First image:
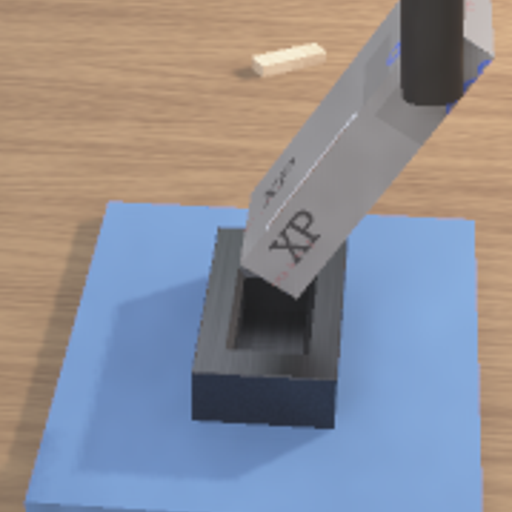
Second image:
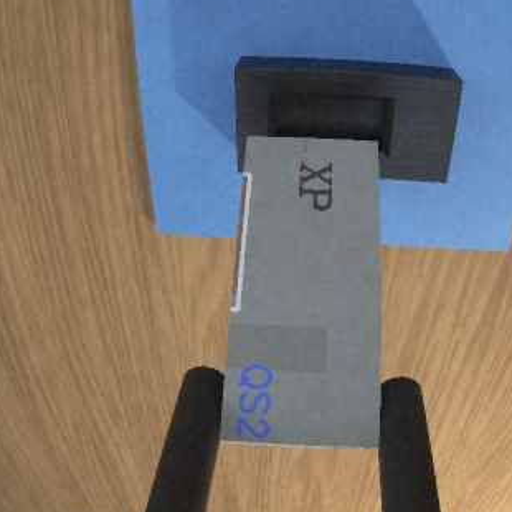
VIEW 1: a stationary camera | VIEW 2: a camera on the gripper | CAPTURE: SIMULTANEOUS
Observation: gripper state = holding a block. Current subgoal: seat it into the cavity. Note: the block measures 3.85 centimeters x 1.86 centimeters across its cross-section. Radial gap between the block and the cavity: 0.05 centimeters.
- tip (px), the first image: (273, 245)
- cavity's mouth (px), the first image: (272, 309)
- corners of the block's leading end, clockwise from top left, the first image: (250, 193), (304, 226), (296, 298), (239, 264)
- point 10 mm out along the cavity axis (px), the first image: (273, 279)
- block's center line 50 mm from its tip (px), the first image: (378, 111)
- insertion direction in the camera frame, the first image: [0.01, 0.79, 0.61]
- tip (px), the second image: (312, 154)
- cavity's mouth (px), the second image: (330, 125)
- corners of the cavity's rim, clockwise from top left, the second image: (274, 97), (389, 103), (383, 154), (274, 148)
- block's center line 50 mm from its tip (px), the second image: (305, 311)
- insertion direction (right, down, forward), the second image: [0.07, -0.59, 0.80]
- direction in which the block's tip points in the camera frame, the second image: [0.06, -0.93, 0.36]
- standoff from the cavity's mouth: 25.2 mm
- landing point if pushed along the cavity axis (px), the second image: (313, 124)
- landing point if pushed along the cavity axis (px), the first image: (270, 320)

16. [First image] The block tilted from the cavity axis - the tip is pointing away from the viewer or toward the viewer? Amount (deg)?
away, 1°

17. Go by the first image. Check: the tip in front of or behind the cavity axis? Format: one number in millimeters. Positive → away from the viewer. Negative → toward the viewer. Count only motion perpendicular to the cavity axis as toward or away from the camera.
-6.0

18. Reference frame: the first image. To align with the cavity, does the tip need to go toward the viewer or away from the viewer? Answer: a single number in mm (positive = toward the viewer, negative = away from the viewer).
-6.0

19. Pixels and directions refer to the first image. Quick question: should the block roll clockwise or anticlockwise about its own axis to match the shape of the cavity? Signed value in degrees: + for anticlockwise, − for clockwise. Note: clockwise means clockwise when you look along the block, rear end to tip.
0

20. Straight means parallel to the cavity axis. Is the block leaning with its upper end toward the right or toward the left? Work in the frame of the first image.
Its upper end is leaning toward the right.

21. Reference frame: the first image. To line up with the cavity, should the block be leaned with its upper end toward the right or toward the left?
Its upper end should be leaned toward the left.

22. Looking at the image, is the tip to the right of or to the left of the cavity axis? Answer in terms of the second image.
left

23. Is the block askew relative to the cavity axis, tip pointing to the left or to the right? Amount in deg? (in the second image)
right, 1°
